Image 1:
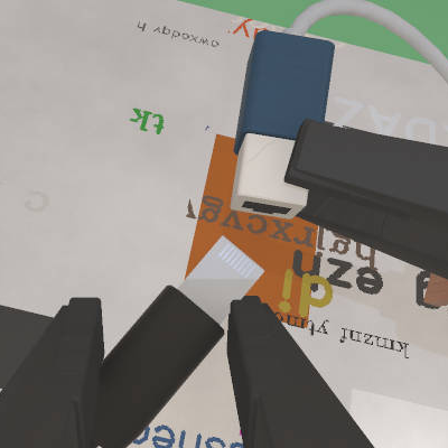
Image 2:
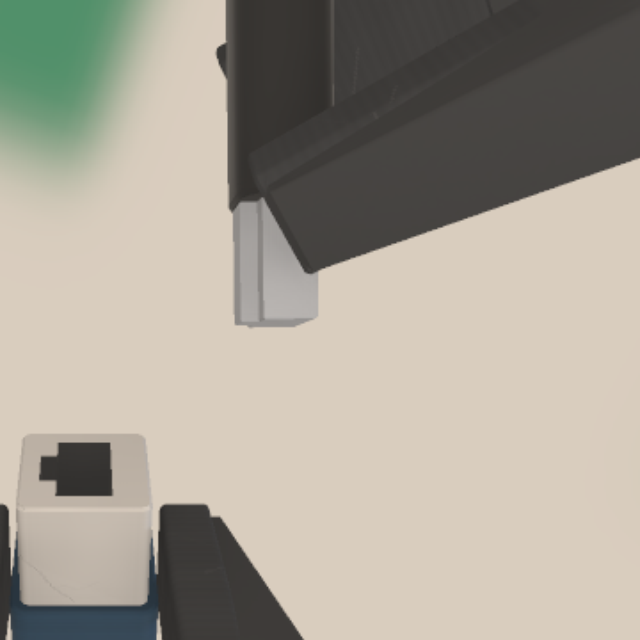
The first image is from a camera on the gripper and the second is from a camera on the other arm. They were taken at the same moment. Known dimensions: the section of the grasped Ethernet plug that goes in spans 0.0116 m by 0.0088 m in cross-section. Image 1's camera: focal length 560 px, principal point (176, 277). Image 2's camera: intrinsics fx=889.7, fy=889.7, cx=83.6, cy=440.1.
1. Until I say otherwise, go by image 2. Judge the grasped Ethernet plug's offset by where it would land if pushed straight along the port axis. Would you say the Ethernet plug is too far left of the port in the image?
No
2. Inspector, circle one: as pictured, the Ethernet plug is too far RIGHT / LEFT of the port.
Right
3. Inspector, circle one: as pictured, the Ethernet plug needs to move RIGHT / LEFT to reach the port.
Left
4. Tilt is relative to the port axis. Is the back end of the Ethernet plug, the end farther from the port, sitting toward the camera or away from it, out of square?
Away from it
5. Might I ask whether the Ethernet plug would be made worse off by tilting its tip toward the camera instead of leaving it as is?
Yes
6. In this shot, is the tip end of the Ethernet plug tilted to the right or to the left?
It's tilted to the right.
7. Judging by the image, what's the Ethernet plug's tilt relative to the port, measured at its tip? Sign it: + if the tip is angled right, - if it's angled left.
4.7°
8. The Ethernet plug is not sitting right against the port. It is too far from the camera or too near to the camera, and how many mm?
Too far from the camera, by 10.2 mm.
